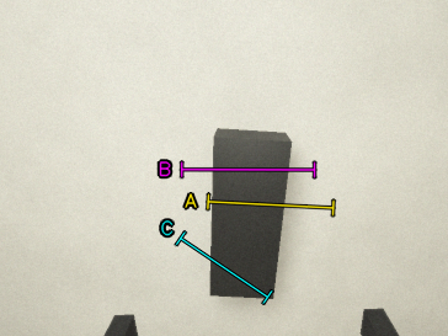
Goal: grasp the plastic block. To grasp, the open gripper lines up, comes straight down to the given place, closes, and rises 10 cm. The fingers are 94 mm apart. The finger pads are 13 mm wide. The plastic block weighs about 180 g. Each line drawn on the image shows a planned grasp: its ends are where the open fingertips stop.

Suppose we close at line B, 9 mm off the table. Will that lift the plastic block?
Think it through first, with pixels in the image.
Open fingertips: (181, 169) and (314, 169)
Way in: clear.
The fingers overlap it by 26 mm from their tips.
Width at the pads: 48 mm
Once gripped, the pads press on it head-on.
Weight: about 180 g
Center of mass: (246, 216), 33 mm horizontally from the middle of where it's gripped
The pads can hold that.
Answer: Yes
